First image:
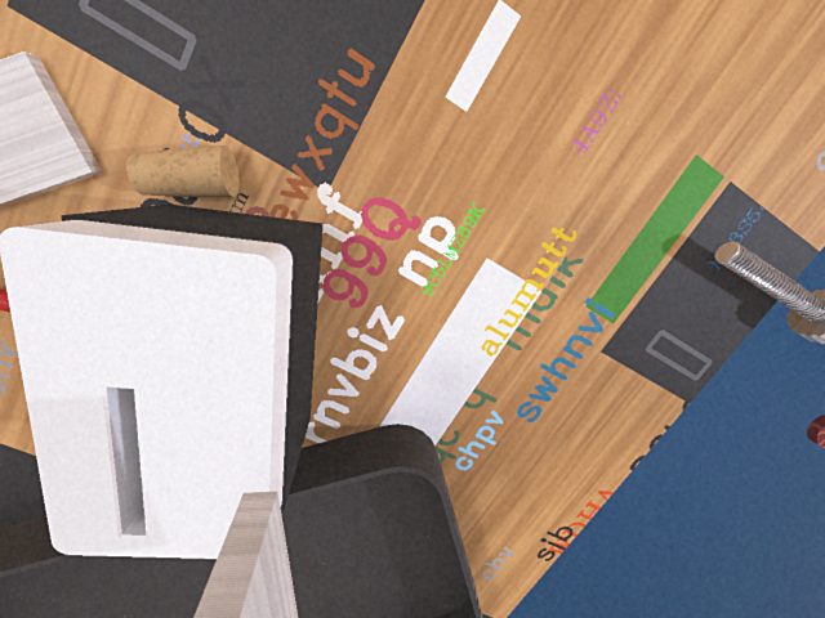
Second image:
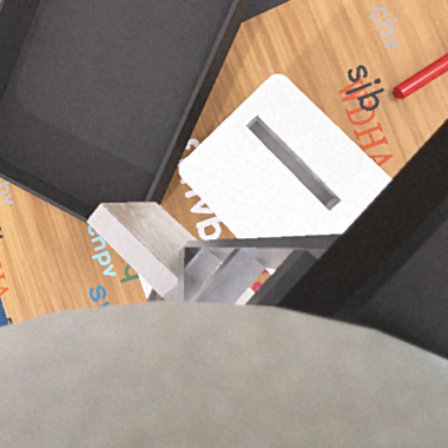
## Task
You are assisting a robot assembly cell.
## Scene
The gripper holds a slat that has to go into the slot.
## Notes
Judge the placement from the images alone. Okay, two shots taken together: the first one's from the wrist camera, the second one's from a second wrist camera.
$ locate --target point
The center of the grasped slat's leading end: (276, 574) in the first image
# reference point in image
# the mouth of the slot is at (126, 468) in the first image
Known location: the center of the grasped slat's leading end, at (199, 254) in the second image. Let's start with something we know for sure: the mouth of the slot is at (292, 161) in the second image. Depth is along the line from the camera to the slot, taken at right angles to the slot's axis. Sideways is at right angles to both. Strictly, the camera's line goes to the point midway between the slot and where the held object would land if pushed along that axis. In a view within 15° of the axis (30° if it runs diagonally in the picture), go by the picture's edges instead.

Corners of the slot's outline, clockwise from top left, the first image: (104, 388), (132, 390), (145, 537), (120, 536)
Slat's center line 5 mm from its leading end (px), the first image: (269, 600)
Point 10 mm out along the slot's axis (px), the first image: (100, 497)
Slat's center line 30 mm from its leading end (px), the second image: (173, 271)
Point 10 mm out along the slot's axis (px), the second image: (295, 160)
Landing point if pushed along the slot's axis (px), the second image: (210, 238)
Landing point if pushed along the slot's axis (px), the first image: (302, 474)
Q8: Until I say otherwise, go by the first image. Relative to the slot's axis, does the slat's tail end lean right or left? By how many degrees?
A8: Right, 2.3°
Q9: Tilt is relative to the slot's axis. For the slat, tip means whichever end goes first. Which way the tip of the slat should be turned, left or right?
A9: It should be turned to the right.
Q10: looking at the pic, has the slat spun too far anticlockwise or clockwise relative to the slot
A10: anticlockwise
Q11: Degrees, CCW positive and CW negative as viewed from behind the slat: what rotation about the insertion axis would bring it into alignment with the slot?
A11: -7.1°
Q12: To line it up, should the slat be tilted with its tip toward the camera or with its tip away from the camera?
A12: Tilt it 4.9° with its tip away from the camera.
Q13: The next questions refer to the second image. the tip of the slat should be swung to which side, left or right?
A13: left
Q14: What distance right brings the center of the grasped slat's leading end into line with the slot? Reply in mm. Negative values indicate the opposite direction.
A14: 32
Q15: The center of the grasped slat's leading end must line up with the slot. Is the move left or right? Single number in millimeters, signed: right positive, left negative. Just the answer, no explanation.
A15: 32
